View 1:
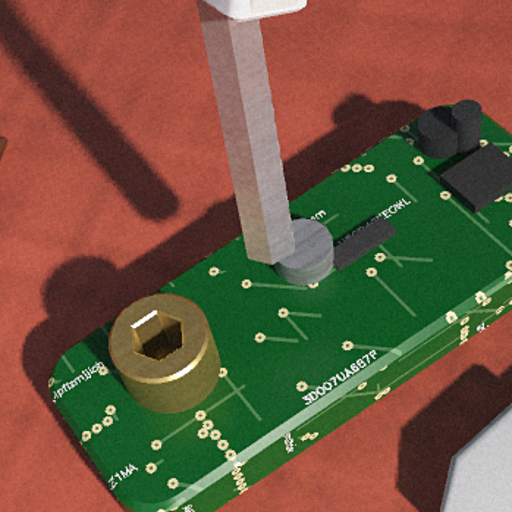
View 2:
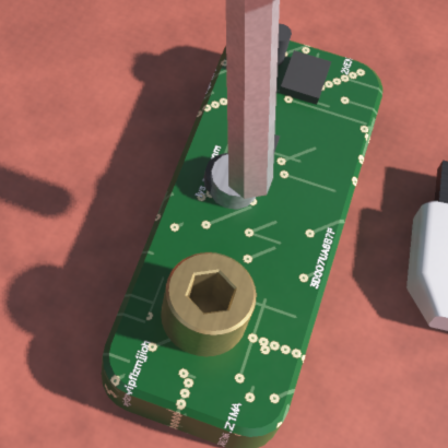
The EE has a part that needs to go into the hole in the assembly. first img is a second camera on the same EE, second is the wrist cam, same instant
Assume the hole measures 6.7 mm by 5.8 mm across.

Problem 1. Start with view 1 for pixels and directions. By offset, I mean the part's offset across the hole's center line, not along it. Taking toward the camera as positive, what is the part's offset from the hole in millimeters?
-5.4 mm
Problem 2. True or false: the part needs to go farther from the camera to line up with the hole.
False
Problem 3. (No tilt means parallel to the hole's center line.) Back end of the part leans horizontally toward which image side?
Right
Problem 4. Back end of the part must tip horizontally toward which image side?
Left
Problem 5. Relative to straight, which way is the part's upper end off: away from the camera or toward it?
Its upper end is off away from the camera.
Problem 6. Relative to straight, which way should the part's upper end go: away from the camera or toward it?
Its upper end should go toward the camera.
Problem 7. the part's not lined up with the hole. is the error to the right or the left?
to the right
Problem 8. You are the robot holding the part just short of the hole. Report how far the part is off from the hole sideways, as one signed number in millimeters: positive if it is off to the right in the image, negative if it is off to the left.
+16.0 mm
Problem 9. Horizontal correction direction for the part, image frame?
left
